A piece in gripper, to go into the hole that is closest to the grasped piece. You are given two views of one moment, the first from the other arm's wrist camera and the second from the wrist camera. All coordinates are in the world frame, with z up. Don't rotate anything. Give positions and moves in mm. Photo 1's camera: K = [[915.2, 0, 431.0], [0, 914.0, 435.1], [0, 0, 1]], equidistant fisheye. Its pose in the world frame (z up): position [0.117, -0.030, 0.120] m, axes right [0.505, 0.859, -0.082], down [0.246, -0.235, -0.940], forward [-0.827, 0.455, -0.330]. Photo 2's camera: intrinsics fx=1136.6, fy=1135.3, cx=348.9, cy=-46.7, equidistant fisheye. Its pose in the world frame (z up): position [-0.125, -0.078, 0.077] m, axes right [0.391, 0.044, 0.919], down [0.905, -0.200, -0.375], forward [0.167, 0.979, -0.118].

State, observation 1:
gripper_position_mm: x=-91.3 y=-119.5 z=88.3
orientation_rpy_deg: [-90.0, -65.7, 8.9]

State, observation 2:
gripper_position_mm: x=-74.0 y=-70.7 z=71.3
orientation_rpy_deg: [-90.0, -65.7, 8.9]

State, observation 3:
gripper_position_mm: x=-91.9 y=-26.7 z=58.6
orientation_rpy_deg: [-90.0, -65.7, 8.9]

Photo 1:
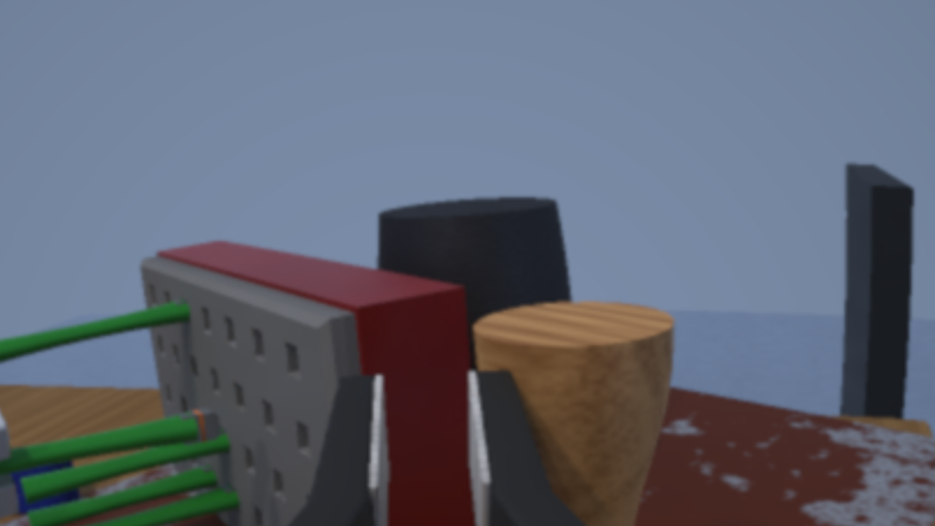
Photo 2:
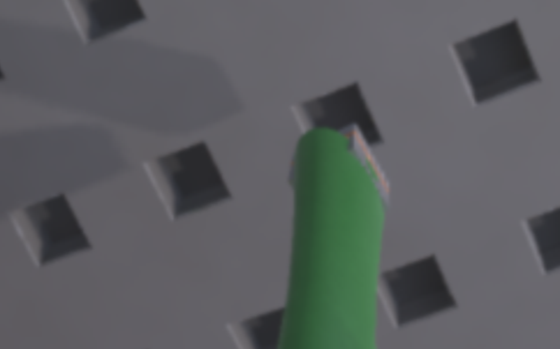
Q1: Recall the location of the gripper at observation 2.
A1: x=-74.0 y=-70.7 z=71.3
